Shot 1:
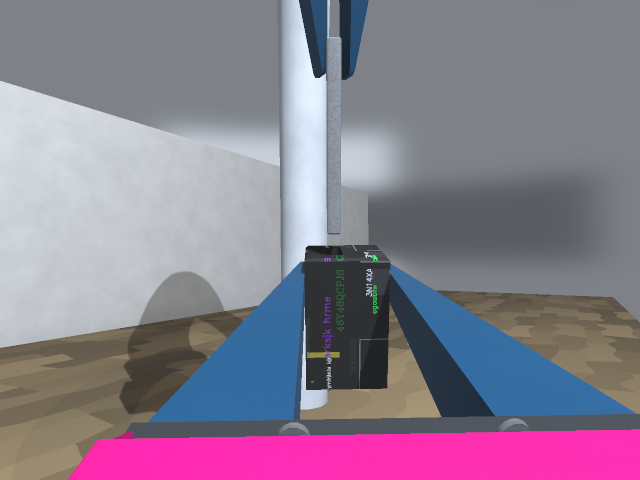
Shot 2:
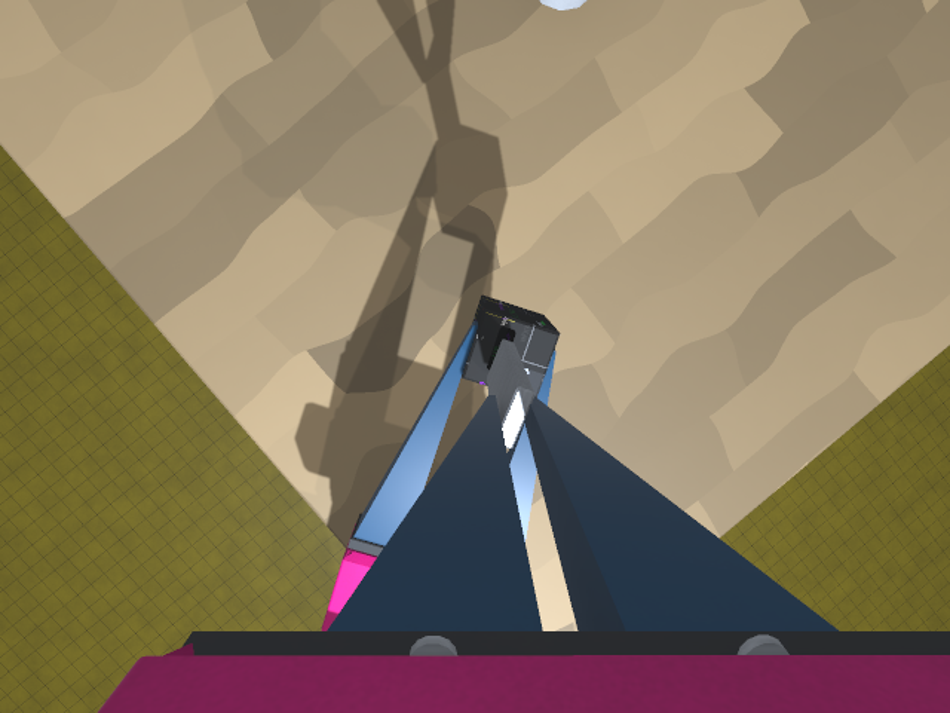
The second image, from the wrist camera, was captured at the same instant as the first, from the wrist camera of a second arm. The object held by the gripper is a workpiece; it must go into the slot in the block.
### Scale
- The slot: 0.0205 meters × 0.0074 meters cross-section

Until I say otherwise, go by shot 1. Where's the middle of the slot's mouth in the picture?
(333, 250)

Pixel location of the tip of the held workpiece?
(333, 231)

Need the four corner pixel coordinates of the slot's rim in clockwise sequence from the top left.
(324, 246), (339, 246), (343, 254), (325, 255)

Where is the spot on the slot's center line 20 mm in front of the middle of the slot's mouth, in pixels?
(333, 205)

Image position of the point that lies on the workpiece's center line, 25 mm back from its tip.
(333, 173)

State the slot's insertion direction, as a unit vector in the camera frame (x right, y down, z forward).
[0.01, 0.99, 0.17]

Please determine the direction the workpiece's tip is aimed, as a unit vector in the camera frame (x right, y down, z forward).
[0.01, 0.99, 0.17]

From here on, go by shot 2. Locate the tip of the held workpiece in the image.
(500, 361)

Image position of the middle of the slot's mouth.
(501, 350)

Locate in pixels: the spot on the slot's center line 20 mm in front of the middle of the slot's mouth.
(504, 360)

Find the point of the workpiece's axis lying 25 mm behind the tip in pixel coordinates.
(504, 376)

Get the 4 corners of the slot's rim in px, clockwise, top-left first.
(500, 325), (516, 330), (501, 374), (485, 369)

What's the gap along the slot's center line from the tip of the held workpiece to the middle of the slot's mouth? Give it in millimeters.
9.0 mm

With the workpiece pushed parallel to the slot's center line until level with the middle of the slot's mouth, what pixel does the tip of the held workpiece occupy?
(499, 356)

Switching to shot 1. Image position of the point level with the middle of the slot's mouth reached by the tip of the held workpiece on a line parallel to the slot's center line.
(333, 251)

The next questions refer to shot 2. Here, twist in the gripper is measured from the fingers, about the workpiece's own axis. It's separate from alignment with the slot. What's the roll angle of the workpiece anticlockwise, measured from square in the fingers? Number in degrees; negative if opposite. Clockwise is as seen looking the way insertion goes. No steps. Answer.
-21

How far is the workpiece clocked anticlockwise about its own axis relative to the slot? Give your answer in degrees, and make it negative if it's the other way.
-3

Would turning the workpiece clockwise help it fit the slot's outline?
No.

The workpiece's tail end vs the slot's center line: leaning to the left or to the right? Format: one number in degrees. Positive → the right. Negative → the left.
0

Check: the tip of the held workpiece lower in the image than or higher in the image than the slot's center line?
lower

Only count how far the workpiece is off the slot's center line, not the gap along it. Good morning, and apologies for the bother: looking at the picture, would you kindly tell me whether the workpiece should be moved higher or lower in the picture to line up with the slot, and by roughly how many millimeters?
Higher, by 2.9 mm
